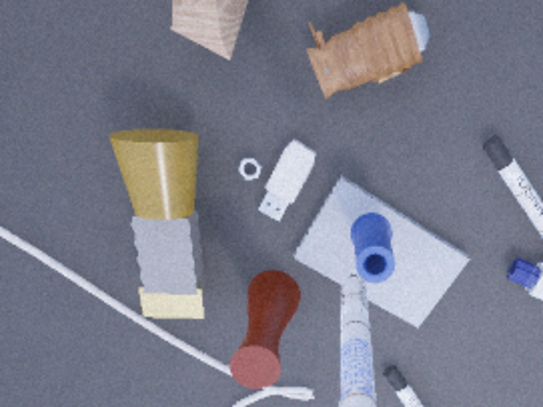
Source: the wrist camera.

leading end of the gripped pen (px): (353,273)
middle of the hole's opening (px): (375,265)
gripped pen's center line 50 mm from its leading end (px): (355,331)
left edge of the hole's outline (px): (364,266)
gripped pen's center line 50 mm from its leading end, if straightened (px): (355,331)
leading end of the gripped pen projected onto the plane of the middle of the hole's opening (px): (352,248)
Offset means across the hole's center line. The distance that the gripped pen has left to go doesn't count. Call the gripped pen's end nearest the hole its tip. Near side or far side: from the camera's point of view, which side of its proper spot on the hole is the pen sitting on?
Near side
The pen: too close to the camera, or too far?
Too close
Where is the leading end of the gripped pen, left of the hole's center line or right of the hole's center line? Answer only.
left
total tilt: 0.0 degrees
